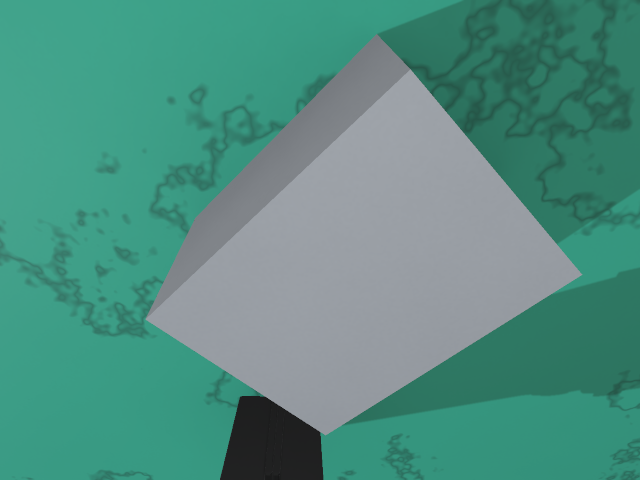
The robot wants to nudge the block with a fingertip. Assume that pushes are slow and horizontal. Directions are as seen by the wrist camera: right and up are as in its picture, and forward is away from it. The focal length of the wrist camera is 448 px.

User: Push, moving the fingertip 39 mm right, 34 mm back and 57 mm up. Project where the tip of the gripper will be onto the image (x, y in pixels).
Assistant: (439, 228)

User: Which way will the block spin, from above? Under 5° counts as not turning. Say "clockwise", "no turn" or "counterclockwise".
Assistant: counterclockwise

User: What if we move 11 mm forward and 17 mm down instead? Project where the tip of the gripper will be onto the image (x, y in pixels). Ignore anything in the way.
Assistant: (283, 458)

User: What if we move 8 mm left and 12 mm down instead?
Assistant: (254, 460)

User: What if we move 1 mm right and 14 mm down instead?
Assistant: (282, 468)
